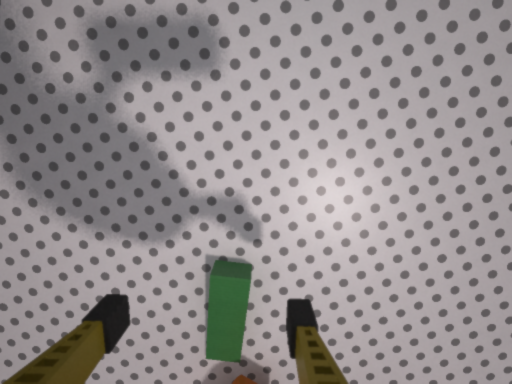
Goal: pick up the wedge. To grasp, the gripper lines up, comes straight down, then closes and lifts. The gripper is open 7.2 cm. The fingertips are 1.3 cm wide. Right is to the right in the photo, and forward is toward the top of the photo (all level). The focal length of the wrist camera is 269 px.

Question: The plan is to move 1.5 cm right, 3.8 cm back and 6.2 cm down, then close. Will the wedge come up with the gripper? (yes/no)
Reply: yes

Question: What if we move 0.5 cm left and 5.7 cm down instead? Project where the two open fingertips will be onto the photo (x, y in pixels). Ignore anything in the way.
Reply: [162, 256] and [270, 258]

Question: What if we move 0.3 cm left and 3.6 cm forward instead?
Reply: [115, 234] and [282, 238]

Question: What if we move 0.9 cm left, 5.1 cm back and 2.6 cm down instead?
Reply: [143, 358] and [264, 361]
